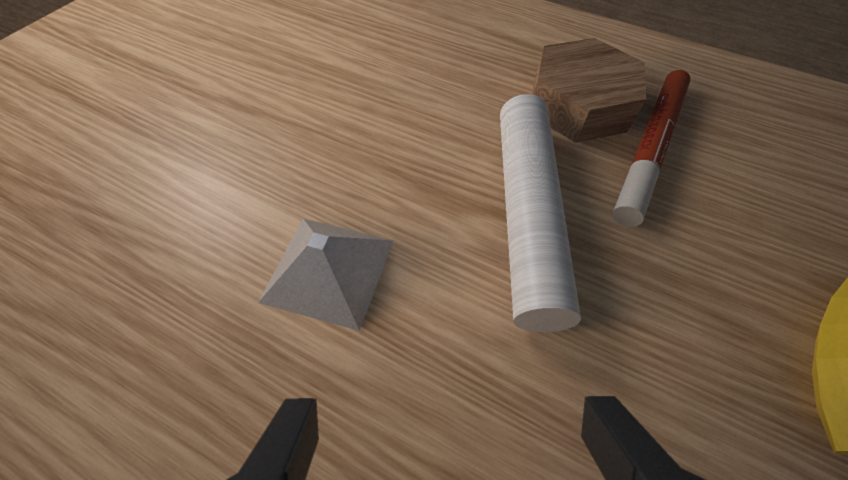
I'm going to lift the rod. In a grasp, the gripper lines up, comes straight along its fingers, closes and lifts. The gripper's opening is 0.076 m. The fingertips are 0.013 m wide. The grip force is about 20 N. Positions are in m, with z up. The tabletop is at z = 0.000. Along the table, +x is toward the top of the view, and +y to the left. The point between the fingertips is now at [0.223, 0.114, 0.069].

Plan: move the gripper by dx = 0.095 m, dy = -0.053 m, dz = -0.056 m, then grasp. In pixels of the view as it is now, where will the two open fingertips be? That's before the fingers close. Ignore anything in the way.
[465, 243] and [609, 243]

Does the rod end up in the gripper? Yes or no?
Yes
